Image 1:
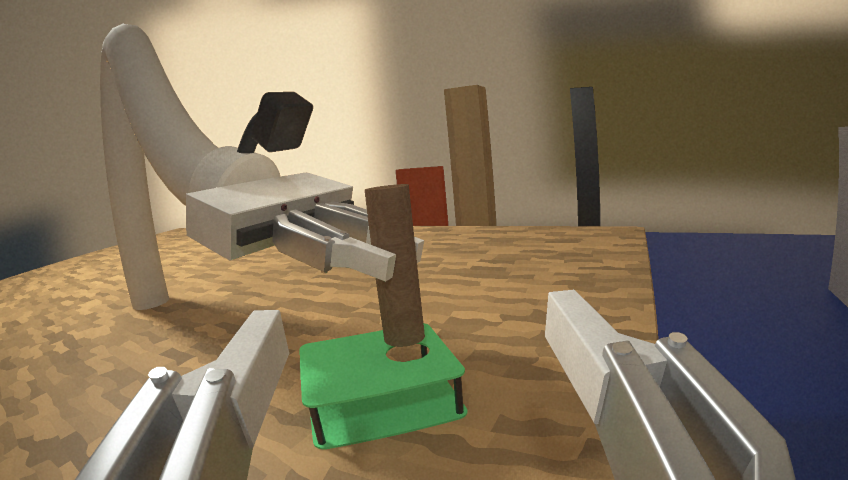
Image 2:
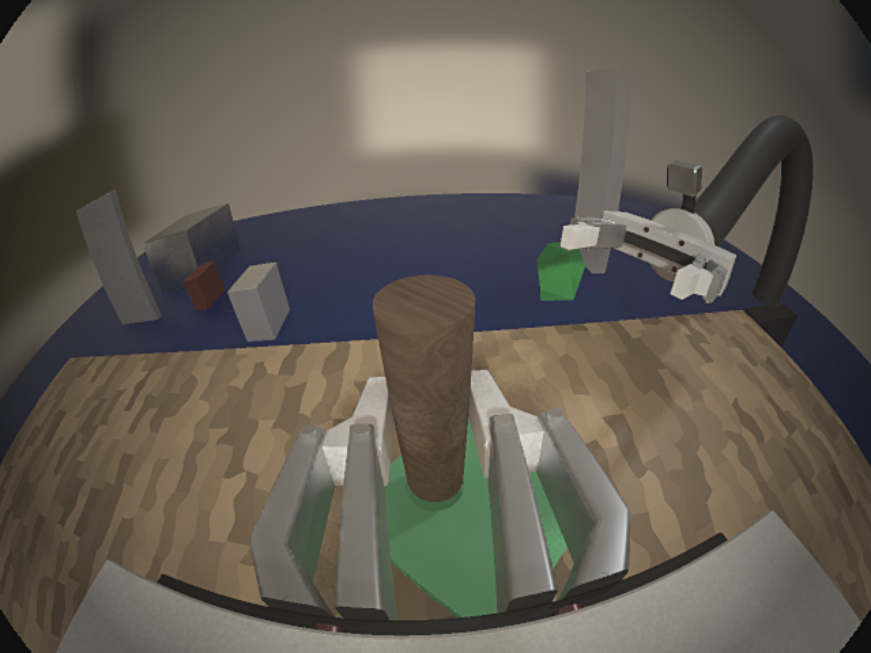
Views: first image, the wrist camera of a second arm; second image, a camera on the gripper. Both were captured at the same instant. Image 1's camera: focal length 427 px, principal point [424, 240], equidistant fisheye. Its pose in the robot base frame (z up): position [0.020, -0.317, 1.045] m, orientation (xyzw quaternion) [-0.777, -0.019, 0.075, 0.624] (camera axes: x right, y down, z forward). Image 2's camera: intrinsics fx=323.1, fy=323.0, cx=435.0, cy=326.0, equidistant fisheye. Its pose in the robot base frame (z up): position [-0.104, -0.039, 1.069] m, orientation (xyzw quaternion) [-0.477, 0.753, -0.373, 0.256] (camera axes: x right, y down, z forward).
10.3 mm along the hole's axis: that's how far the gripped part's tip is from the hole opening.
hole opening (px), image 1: [407, 351]
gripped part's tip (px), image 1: [404, 337]
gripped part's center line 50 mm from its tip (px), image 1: [395, 265]
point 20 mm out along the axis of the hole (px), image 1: [404, 324]
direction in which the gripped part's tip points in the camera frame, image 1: [0.10, 0.97, 0.21]
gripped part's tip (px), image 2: [435, 477]
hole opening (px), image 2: [434, 484]
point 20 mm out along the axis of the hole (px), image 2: [433, 466]
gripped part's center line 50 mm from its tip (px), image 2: [431, 415]
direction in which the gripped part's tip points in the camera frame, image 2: [0.03, 0.80, 0.60]
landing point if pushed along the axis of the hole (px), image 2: [435, 486]
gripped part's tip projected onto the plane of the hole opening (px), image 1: [406, 351]
